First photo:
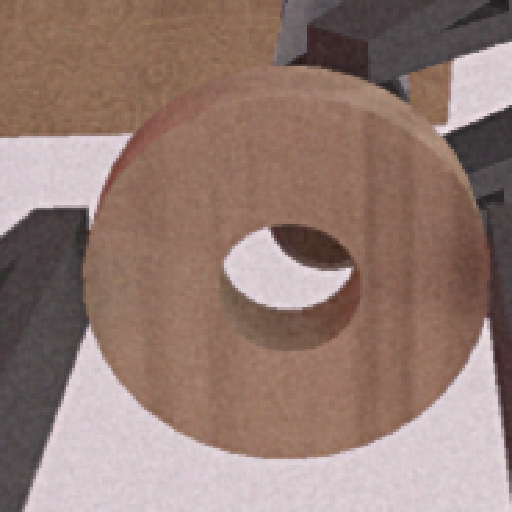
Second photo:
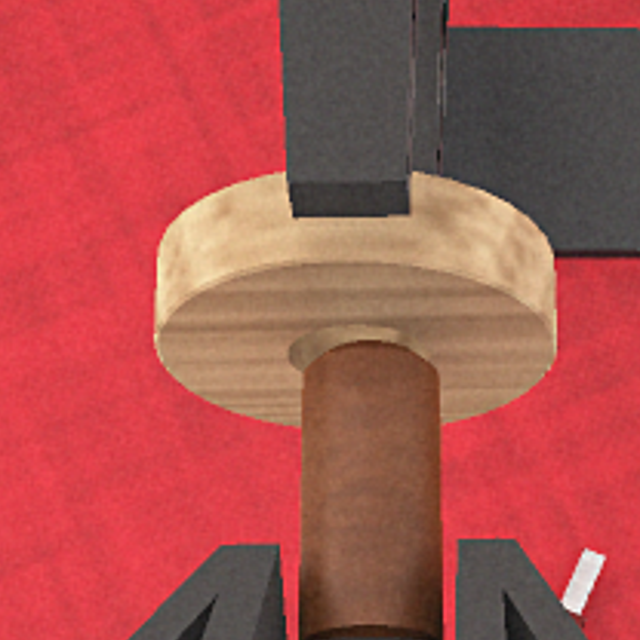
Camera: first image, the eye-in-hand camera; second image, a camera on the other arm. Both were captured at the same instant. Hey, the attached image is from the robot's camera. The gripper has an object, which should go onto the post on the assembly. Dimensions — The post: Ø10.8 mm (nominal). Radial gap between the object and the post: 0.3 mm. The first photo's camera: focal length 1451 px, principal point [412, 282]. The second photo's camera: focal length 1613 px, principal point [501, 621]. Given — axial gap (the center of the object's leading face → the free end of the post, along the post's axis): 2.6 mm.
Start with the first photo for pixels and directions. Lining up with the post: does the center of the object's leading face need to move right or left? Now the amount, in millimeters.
3 mm right

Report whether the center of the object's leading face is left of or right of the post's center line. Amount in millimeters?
3 mm left

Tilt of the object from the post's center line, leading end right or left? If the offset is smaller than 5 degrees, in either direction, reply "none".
none

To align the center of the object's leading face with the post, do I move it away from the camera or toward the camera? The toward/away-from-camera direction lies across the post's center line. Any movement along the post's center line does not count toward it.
toward

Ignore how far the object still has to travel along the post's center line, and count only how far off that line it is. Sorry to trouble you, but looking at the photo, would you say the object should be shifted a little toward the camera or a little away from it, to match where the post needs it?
toward
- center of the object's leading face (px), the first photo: [289, 249]
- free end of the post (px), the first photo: [328, 221]
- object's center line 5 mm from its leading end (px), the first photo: [289, 275]
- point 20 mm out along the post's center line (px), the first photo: [319, 333]
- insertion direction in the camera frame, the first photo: [-0.02, -0.45, 0.89]
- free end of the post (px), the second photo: [371, 365]
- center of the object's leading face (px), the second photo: [358, 356]
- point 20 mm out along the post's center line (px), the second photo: [371, 152]
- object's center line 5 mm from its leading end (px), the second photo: [358, 301]
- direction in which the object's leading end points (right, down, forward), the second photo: [0.03, 0.96, -0.27]
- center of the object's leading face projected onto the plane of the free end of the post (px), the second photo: [358, 385]
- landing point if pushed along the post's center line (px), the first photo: [290, 236]

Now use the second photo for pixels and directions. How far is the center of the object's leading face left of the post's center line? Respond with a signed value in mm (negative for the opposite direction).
1

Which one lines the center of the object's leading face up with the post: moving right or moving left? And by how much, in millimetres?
1 mm right

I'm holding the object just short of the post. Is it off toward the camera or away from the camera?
It's off away from the camera.

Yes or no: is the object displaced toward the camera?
No
